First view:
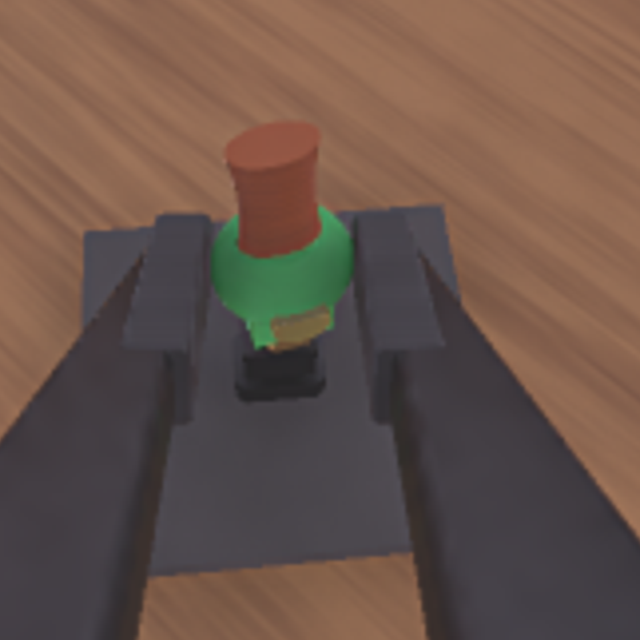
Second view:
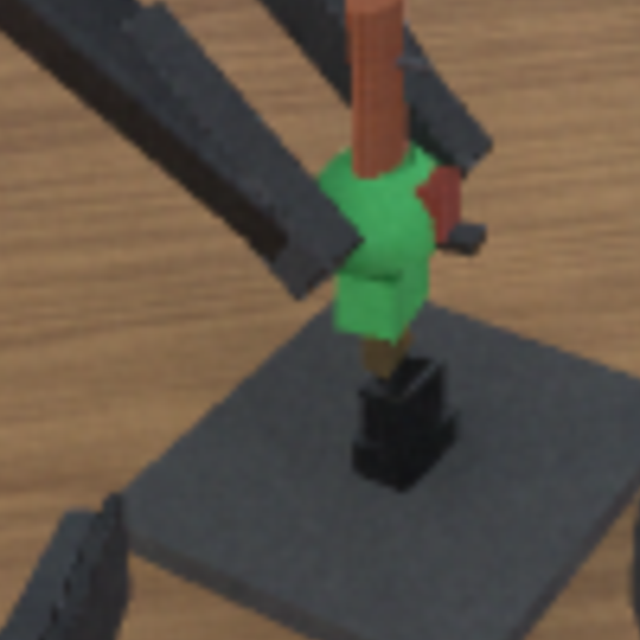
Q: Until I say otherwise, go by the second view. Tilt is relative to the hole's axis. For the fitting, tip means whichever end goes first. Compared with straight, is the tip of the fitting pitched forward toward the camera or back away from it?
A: The tip is pitched forward toward the camera.
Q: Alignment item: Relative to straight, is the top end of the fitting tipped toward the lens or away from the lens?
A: The top end is tipped 2° away from the lens.
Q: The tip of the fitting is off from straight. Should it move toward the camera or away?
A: away
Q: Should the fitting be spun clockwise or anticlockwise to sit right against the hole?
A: clockwise
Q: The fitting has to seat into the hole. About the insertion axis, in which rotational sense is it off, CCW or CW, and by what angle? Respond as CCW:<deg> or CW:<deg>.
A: CCW:10
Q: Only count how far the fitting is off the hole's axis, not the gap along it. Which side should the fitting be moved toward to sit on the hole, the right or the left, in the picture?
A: right
